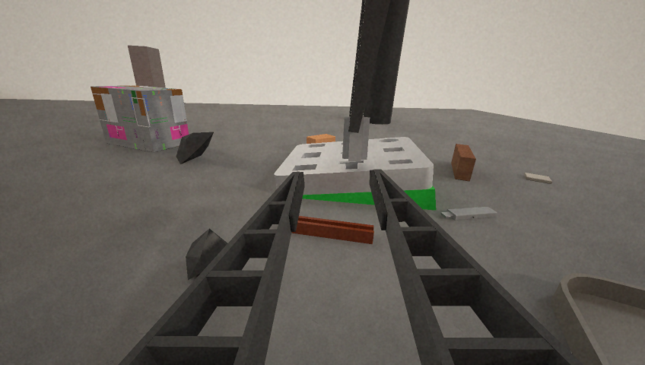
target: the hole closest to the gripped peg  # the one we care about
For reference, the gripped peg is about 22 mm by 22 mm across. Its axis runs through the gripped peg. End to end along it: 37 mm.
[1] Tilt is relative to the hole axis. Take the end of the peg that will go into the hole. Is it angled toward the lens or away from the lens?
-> Toward the lens
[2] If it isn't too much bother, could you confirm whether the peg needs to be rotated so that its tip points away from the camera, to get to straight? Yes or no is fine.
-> Yes
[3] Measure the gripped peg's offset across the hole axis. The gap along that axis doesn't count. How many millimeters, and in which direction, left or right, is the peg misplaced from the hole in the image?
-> 3.0 mm, right
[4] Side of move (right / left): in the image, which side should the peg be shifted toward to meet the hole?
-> Left
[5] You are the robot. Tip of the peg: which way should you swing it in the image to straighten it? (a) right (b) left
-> a
